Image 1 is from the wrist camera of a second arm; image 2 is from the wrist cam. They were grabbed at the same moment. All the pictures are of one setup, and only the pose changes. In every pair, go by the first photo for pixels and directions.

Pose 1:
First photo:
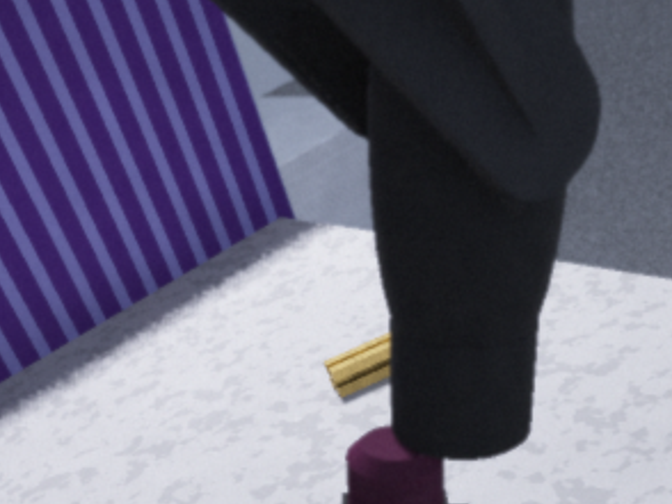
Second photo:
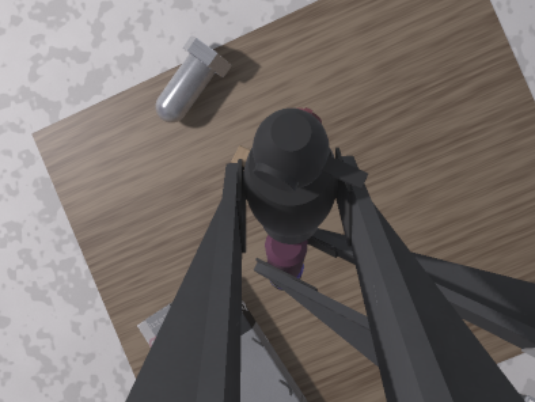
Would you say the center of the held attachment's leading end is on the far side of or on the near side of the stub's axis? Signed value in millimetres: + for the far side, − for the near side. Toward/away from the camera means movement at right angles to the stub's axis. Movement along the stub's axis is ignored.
3.9
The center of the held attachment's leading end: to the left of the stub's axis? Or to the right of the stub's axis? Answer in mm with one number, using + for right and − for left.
8.9
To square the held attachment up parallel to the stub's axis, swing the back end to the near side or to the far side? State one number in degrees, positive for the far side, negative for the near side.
-0.9

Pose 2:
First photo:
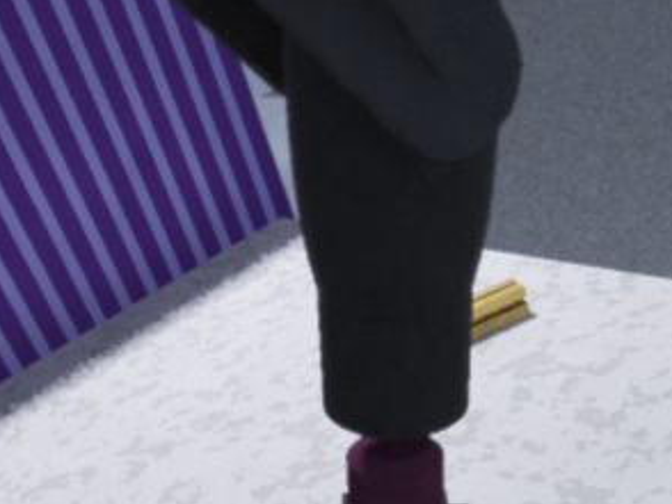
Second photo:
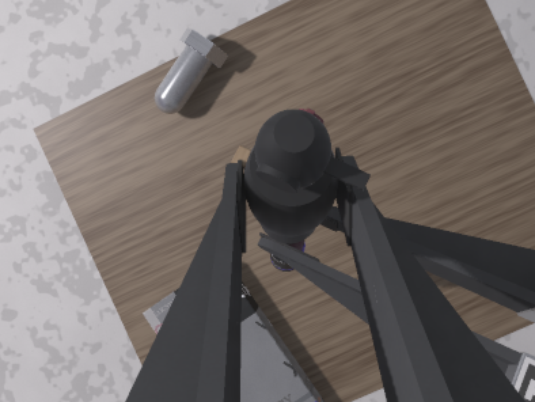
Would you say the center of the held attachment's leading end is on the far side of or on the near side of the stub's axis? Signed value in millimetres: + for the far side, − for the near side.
0.1
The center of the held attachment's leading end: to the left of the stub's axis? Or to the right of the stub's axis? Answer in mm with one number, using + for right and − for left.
0.1
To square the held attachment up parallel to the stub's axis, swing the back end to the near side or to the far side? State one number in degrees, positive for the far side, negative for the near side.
0.0

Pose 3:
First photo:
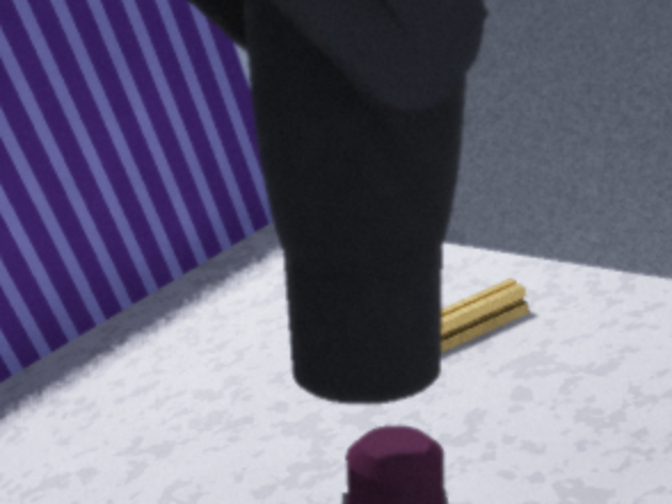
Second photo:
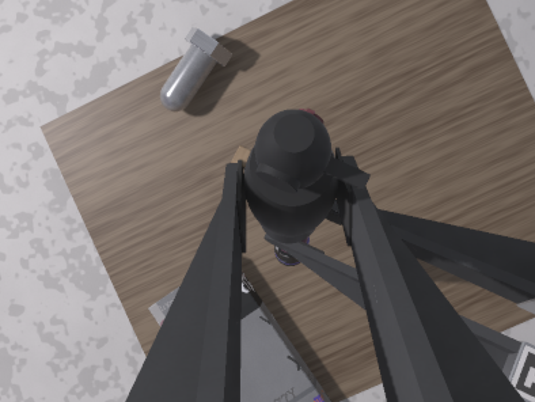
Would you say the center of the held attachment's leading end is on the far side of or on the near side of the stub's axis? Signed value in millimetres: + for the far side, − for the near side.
0.5
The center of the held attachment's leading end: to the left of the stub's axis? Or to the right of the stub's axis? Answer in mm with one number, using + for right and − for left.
-3.6
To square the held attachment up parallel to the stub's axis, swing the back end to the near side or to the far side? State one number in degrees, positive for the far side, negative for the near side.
0.0

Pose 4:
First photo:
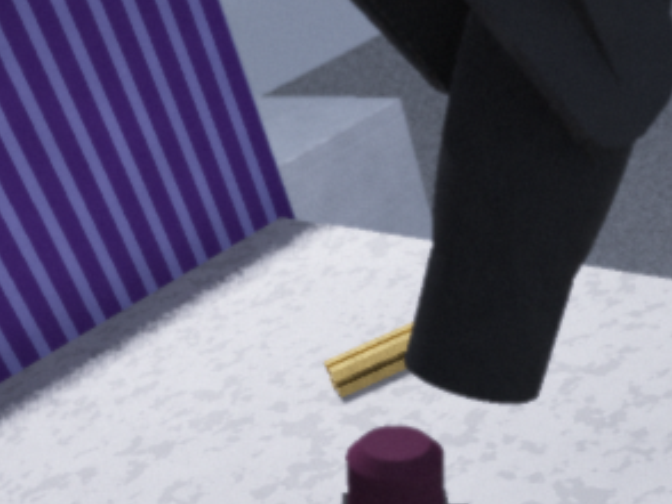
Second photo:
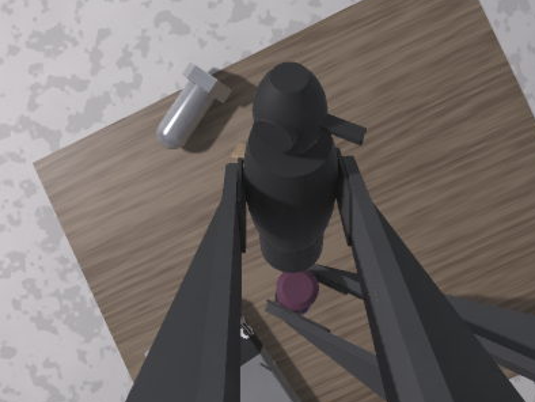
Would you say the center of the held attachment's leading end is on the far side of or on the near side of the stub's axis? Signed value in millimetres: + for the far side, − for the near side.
8.4
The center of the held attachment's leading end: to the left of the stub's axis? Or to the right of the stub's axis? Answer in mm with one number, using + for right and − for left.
10.3
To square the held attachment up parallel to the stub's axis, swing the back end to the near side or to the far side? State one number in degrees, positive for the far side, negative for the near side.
-9.0
